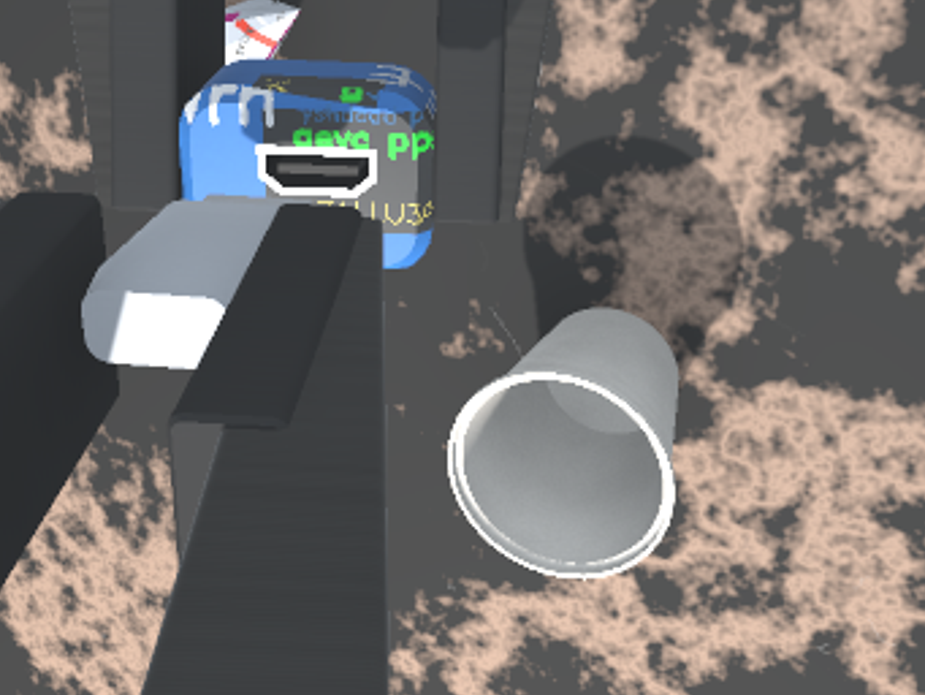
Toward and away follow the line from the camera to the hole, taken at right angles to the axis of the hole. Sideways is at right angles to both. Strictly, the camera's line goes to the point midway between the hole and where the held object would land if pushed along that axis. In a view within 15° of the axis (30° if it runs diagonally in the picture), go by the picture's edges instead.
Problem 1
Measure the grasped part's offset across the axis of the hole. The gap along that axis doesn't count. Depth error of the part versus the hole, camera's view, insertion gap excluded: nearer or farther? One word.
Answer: farther

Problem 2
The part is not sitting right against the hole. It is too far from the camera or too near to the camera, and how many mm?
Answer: Too far from the camera, by 5 mm.

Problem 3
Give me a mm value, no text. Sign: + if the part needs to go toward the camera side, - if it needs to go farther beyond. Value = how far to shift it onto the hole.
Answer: 5

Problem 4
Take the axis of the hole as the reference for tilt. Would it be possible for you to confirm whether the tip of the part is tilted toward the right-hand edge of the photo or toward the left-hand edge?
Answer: It is tilted toward the right-hand edge.

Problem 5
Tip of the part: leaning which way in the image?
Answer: Right

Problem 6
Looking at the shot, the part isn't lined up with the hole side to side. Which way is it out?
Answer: Left
